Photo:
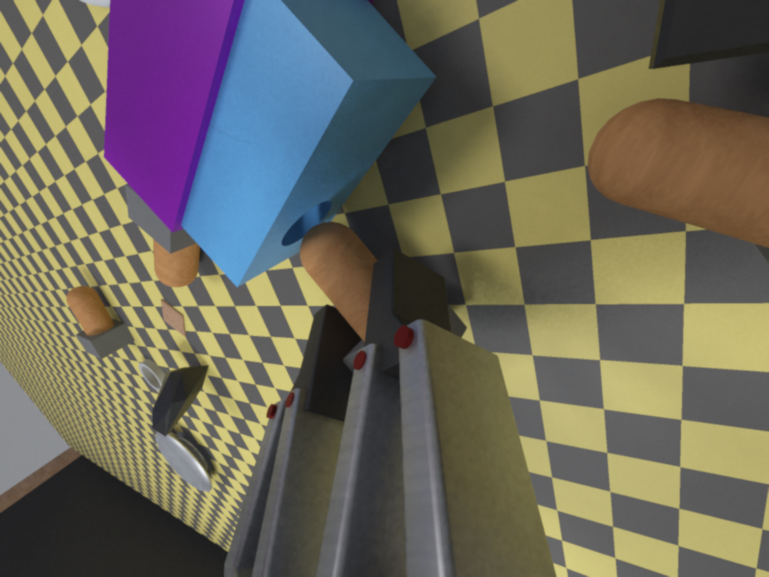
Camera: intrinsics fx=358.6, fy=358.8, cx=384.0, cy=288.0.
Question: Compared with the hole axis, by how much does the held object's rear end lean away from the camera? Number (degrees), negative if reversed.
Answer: +2
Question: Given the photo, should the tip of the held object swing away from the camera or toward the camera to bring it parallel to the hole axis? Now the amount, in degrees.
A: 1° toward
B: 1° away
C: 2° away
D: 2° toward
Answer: C
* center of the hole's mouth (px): x=307, y=224
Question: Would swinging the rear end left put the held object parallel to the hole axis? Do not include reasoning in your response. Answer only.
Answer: no
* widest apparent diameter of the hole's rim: 65 px
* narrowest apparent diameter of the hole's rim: 18 px
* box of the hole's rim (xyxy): [281, 200, 331, 246]
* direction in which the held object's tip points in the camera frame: [-0.63, -0.77, -0.05]
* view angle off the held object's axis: 78°
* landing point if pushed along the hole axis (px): x=307, y=224
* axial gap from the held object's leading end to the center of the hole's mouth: 2 mm
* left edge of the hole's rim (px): x=282, y=245
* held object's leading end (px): x=311, y=229
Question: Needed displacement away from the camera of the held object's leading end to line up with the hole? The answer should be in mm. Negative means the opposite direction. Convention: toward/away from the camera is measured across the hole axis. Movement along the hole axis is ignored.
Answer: 0
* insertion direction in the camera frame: [-0.67, -0.74, -0.01]
